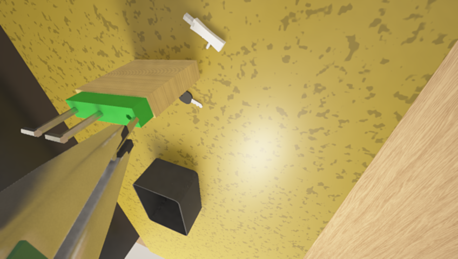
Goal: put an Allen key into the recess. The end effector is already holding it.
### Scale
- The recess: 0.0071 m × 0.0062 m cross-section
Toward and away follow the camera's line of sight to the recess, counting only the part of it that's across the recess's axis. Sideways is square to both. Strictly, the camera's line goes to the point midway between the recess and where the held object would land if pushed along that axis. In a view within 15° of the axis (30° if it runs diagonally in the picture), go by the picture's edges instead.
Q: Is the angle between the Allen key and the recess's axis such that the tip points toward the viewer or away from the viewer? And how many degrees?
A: 19.2° away
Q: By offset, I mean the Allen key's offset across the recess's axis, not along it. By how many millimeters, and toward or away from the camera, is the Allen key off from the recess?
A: 7.9 mm toward the camera.
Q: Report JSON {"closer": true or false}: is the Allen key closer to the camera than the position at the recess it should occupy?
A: {"closer": true}
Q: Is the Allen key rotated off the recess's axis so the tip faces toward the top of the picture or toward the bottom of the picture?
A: up
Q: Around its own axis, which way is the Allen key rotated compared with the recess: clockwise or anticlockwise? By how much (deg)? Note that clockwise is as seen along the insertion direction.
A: Unclear from this view: somewhere between 51.0° clockwise and 9.0° anticlockwise. A closer look or another angle would help.
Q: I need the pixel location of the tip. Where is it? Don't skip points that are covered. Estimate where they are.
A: (135, 119)
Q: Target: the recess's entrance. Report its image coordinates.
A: (128, 117)
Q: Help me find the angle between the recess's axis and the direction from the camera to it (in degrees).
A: 59.2
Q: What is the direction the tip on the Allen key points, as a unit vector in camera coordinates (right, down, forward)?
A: [0.00, -0.58, 0.81]
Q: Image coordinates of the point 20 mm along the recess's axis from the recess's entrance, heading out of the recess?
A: (112, 129)
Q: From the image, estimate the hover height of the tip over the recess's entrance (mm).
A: 1.3
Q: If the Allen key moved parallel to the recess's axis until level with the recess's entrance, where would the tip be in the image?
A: (136, 118)
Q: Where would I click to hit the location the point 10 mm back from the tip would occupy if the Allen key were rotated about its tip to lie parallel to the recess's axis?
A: (127, 125)
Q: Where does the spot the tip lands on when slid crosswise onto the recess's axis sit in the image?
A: (127, 118)
